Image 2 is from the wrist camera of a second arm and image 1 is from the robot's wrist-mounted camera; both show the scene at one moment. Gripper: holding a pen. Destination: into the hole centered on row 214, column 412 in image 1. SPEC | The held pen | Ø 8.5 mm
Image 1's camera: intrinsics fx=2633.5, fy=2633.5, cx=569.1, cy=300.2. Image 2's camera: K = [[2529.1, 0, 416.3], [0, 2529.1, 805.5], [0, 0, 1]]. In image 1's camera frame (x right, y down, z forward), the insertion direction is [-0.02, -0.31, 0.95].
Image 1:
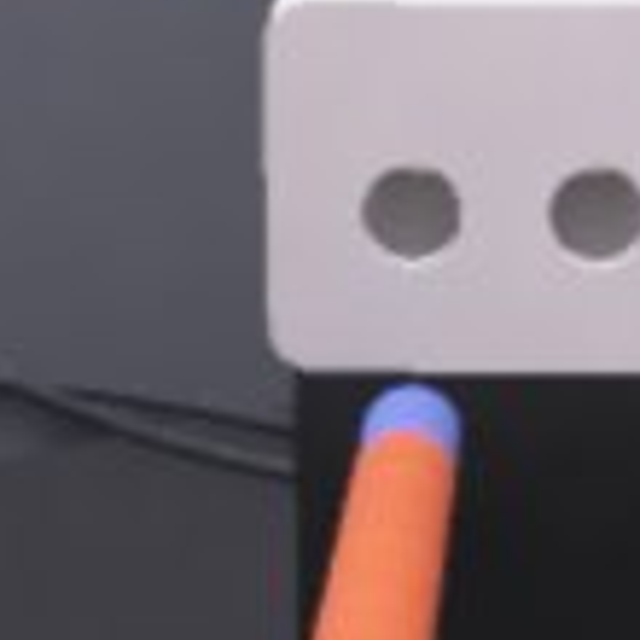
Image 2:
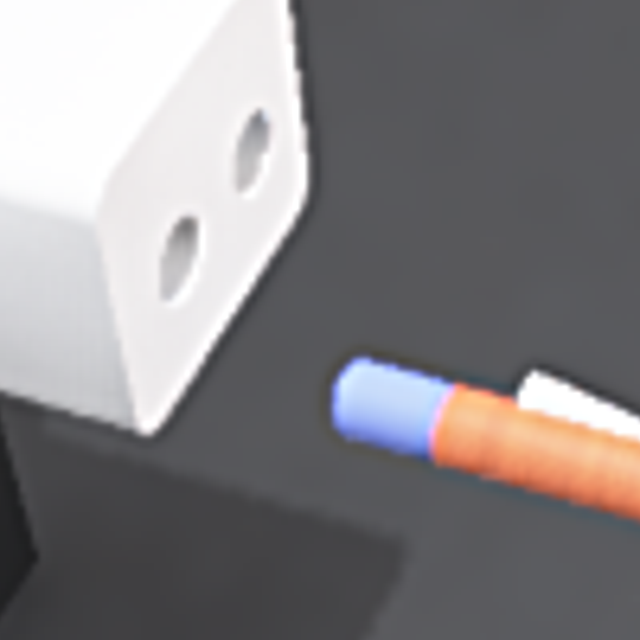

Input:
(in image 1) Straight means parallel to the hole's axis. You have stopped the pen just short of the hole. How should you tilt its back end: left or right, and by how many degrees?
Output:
Right, 1.7°
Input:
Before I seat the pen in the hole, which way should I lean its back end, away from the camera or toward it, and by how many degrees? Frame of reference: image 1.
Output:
Away from the camera, by 1.9 degrees.
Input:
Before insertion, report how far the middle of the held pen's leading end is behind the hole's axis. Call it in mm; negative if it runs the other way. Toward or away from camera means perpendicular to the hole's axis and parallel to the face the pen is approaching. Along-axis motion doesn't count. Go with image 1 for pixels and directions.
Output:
14.8
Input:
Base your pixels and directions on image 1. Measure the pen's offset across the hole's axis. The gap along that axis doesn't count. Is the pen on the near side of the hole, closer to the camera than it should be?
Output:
No
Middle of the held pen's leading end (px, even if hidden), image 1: [413, 428]
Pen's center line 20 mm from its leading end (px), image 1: [398, 506]
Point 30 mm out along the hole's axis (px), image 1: [400, 314]
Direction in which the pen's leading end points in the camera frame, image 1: [0.00, -0.28, 0.96]
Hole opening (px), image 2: [181, 259]
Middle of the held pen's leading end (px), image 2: [345, 396]
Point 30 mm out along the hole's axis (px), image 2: [437, 330]
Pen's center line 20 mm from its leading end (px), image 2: [511, 443]
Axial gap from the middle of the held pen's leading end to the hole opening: 17.9 mm
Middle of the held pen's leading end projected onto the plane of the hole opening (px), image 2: [201, 354]
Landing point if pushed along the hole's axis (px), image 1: [419, 362]
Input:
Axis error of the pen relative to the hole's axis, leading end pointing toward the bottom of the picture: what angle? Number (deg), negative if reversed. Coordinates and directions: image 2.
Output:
0.3
